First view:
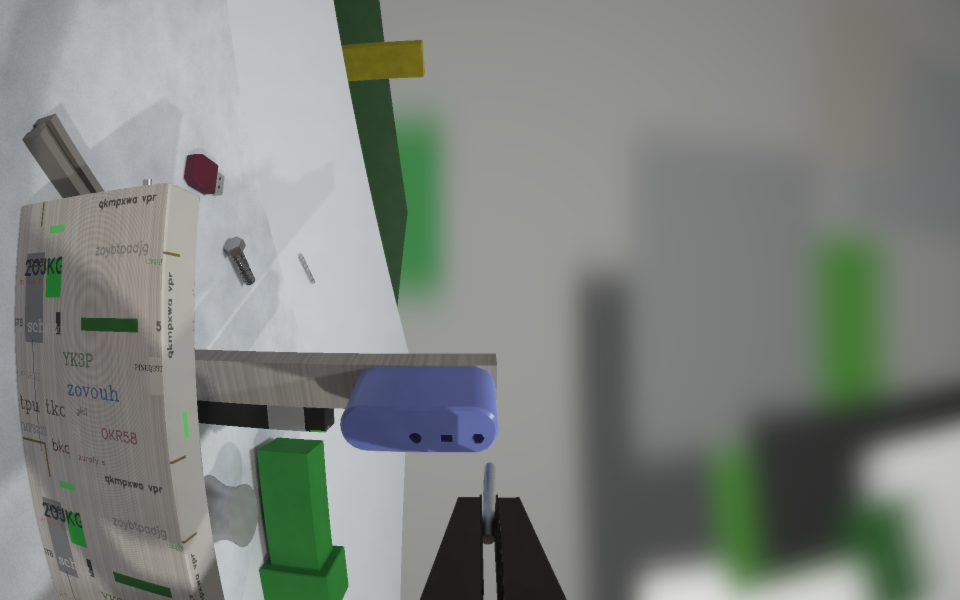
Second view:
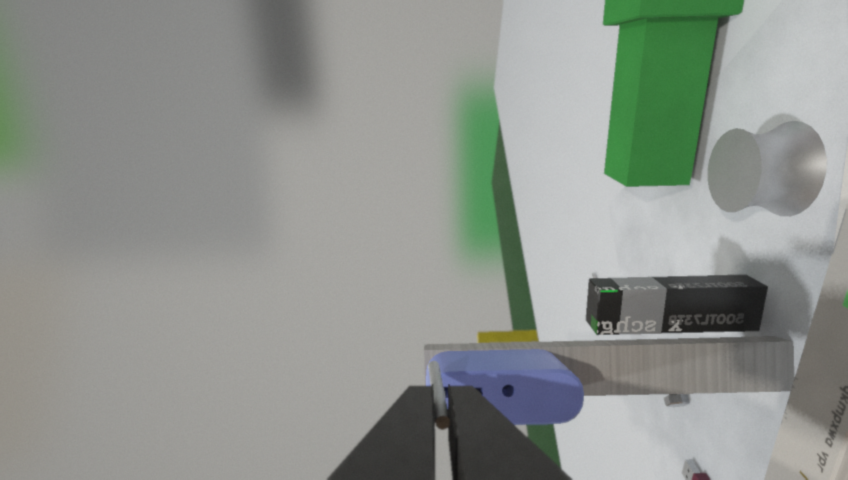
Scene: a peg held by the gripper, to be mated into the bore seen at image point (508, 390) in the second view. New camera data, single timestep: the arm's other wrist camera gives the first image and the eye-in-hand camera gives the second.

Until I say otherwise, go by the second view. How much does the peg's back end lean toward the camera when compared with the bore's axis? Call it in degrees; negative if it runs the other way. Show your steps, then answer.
If it were straight, the peg would be seen about 15° from end-on
It's seen about 21° from end-on
Its back end leans 21 - 15 = 6° away from the camera, so its tip points toward the camera
=> -6

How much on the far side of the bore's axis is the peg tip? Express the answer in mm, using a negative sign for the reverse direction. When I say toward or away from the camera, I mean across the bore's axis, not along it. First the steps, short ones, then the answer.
The second view: tip at (433, 366), bore at (508, 390)
The first view: tip at (489, 467), bore at (415, 438)
Let g be the gap along the axis, d the offset away from the second view's camera, and s the offset to the right in the second view
s ≈ -24.0 mm
In the second view it looks -19.8 mm out along the axis: 0.34 g + 0.92 d + 0.17 s = -19.8
In the first view it looks 6.1 mm out along the axis: 0.58 g - 0.72 d + 0.38 s = 6.1
Solving: g = 3.4 mm, d = -18.4 mm
=> -18.4

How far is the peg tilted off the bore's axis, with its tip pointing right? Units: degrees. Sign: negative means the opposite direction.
-1
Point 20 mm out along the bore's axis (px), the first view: (409, 471)
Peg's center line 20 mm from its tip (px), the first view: (489, 497)
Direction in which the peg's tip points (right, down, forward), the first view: [0.03, -0.22, 0.98]
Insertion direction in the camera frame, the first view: [-0.01, -0.32, 0.95]
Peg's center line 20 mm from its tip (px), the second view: (437, 388)
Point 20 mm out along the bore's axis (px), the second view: (518, 409)
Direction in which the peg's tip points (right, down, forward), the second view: [-0.04, -0.11, 0.99]
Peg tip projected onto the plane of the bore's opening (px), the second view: (433, 363)
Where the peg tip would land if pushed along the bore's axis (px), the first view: (489, 461)

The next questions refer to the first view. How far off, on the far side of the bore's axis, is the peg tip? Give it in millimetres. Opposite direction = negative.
8.8

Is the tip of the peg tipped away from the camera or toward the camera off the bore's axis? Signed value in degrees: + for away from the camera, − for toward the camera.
6

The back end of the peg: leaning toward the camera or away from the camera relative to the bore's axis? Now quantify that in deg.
Toward, 6 degrees
